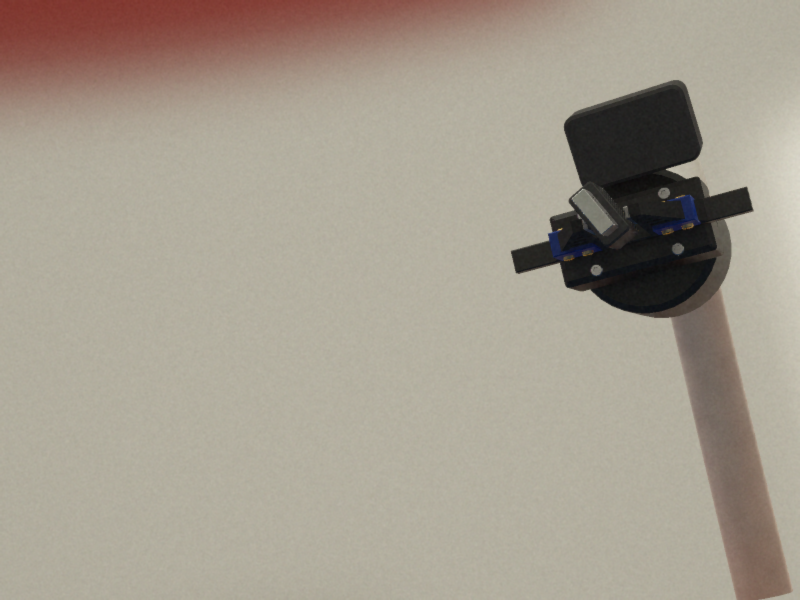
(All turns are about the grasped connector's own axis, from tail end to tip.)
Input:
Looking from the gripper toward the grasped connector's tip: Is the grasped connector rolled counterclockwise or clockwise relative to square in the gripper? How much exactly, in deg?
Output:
clockwise, 26°
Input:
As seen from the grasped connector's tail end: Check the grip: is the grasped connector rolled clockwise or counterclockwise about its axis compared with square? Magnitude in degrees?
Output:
clockwise, 26°
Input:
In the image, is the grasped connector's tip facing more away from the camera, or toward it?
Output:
toward
